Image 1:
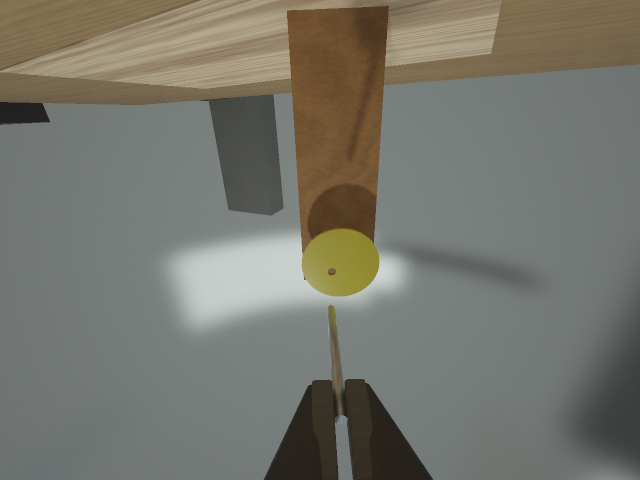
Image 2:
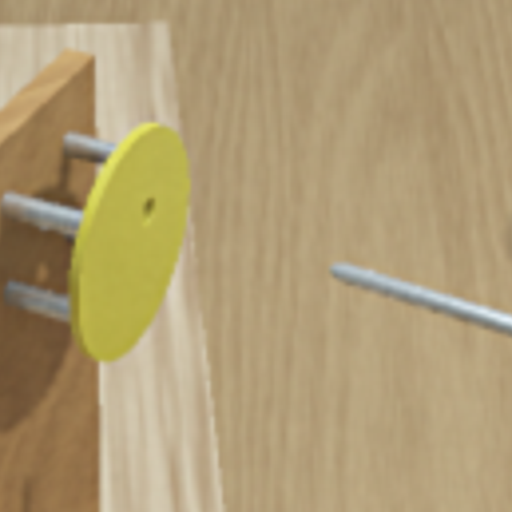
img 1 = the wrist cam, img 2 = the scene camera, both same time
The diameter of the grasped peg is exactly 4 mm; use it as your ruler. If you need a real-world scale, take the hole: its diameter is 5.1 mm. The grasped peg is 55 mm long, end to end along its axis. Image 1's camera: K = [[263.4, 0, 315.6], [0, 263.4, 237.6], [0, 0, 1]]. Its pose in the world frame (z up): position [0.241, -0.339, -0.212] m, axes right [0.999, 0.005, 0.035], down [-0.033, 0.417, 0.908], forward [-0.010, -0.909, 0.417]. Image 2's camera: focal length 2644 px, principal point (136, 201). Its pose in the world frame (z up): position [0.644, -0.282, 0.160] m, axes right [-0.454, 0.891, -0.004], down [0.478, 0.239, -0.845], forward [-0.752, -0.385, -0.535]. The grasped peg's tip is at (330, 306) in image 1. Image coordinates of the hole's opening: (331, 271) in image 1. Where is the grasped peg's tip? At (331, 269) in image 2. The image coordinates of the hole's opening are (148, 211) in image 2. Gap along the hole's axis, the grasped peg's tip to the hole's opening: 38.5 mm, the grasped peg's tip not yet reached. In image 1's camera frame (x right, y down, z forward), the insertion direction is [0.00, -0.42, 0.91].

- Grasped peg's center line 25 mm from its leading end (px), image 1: (334, 344)
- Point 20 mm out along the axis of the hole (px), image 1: (333, 290)
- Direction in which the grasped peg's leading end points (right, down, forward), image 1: [0.00, -0.37, 0.93]
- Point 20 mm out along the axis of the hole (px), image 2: (239, 235)
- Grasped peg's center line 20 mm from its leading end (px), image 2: (426, 299)
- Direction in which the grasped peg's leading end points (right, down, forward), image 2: [-0.89, -0.28, 0.36]
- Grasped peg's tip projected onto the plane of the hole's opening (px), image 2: (154, 221)
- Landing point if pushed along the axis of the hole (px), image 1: (327, 266)

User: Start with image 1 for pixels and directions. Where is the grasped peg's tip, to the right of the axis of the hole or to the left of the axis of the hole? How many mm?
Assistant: Left, 2.5 mm

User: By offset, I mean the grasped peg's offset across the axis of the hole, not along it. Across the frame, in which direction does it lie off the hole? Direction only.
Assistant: left

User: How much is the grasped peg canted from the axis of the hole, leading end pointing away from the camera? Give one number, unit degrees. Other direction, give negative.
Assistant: 3

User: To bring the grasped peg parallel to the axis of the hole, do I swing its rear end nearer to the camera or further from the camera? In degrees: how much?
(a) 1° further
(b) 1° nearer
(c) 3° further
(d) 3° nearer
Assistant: c

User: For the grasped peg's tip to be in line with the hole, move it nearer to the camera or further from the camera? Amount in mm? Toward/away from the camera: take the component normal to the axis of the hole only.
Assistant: Further, 4.2 mm

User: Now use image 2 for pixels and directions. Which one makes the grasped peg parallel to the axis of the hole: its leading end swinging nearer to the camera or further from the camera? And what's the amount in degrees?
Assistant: Further, 2°

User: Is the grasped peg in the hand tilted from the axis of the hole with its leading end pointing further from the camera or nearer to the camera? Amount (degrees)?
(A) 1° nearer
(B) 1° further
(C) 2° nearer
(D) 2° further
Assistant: C
